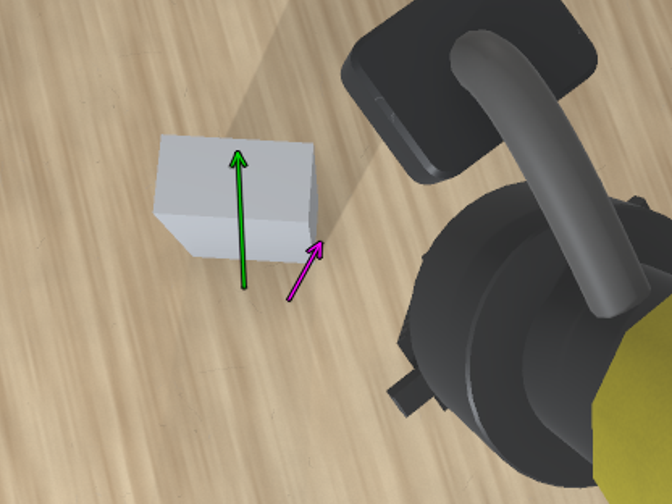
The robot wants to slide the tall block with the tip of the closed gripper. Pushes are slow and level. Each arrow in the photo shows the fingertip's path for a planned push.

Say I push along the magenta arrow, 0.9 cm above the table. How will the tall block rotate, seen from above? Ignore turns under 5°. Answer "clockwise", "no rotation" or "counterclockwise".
counterclockwise
